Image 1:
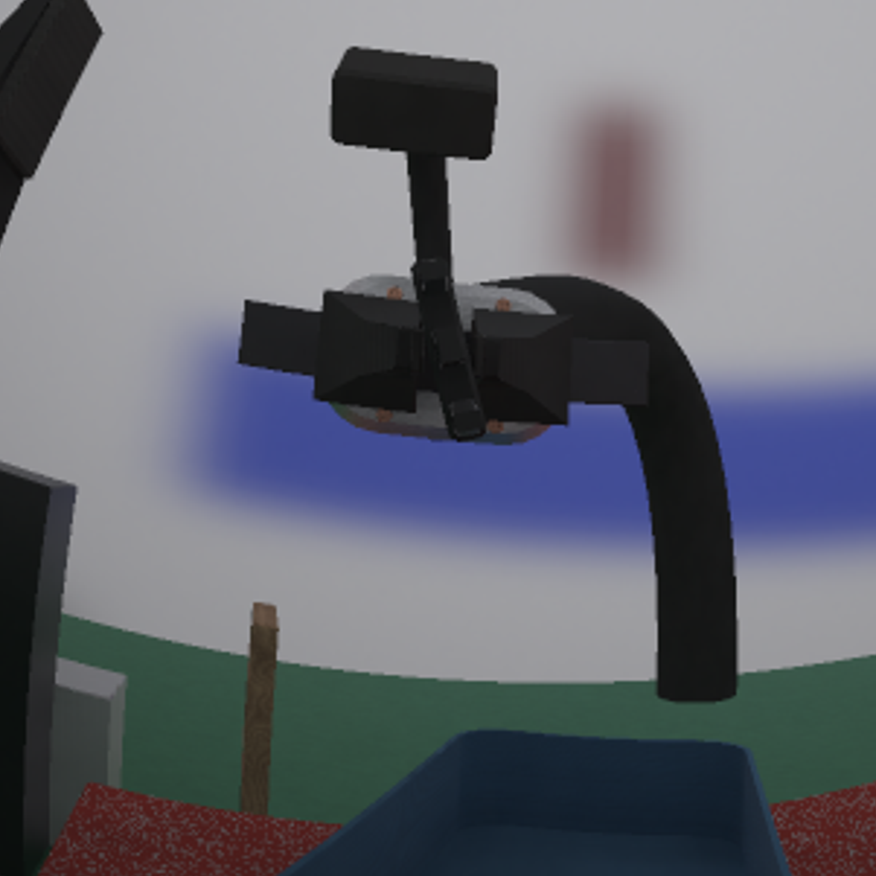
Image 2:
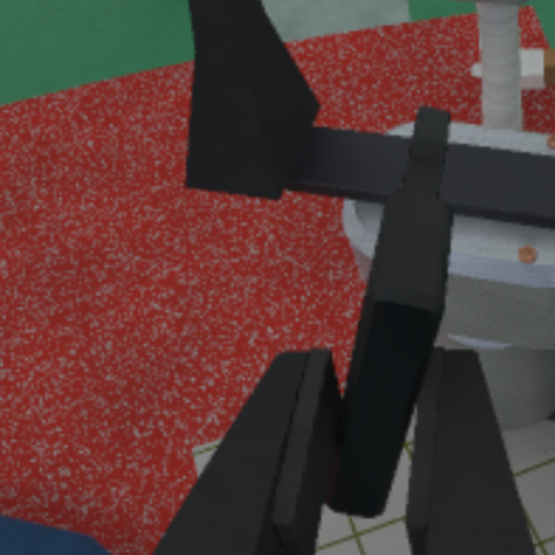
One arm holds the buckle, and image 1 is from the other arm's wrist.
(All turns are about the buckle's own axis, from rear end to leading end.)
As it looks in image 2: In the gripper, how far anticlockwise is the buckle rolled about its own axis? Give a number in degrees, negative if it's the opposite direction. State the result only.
-17

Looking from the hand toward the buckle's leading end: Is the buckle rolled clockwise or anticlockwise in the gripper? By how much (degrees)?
clockwise, 17°

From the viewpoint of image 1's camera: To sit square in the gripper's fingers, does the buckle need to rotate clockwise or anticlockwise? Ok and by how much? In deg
clockwise, 17°
